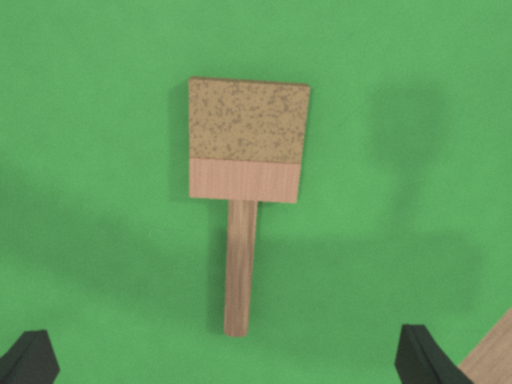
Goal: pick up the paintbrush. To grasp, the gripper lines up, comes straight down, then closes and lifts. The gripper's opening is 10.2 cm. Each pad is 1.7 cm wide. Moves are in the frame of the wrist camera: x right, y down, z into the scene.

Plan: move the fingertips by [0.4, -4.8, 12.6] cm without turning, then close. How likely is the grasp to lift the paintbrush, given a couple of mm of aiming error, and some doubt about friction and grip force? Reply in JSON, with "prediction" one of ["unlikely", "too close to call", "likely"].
{"prediction": "likely"}

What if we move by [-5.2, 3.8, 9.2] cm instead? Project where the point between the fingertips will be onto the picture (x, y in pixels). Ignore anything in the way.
[143, 347]

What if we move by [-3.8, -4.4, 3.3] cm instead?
[134, 196]

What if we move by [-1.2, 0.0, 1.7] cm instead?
[195, 326]

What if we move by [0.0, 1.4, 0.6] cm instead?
[227, 382]

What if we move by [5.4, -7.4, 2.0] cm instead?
[386, 111]

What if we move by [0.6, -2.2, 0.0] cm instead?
[246, 274]

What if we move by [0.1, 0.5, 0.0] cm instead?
[229, 365]
